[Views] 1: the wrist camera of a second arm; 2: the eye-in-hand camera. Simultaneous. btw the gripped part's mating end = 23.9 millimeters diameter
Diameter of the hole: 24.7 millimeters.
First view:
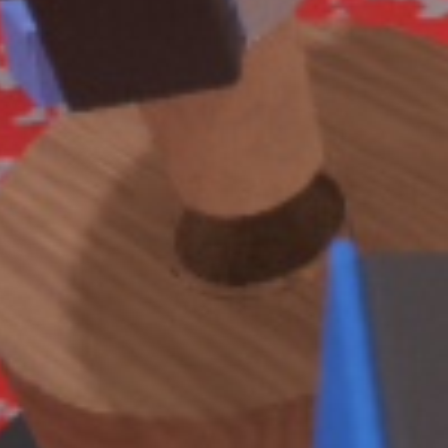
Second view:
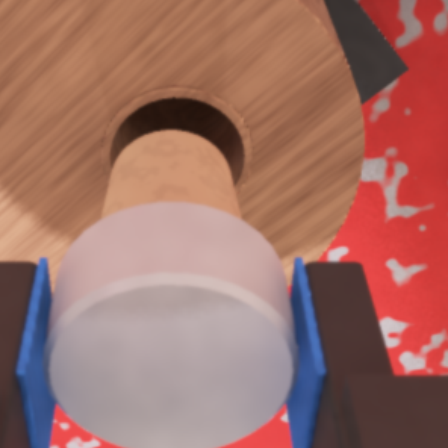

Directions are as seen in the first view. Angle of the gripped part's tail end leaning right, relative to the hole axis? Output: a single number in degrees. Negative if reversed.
0
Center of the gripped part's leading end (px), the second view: (171, 184)
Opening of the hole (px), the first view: (259, 223)
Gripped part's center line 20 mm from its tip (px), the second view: (171, 254)
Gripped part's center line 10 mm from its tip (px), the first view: (229, 108)
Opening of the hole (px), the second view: (177, 159)
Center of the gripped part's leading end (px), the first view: (248, 164)

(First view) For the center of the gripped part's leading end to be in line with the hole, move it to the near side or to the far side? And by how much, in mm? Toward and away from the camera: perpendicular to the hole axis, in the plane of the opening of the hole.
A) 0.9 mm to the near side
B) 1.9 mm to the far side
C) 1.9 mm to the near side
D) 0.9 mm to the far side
A
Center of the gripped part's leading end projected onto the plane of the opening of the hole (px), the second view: (171, 154)
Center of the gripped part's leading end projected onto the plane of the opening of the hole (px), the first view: (265, 216)
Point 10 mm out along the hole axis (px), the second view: (177, 189)
